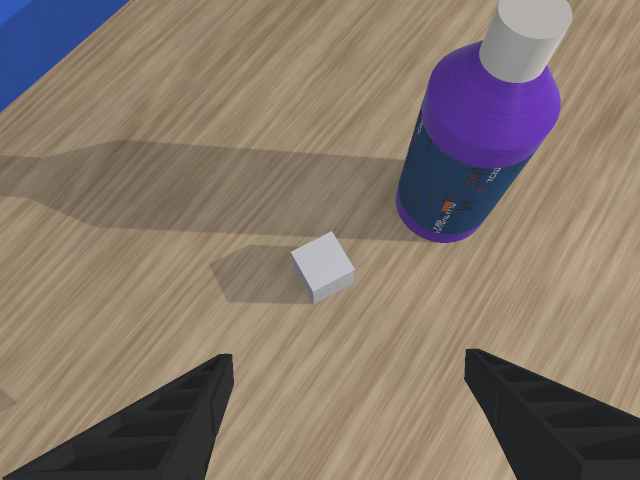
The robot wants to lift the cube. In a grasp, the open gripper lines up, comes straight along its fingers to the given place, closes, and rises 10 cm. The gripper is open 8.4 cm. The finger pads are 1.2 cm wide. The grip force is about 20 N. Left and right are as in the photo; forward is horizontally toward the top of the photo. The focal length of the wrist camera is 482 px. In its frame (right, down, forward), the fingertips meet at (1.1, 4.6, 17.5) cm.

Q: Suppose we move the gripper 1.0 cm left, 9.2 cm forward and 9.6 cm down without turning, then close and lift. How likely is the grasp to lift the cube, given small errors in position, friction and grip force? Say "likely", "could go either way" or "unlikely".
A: could go either way
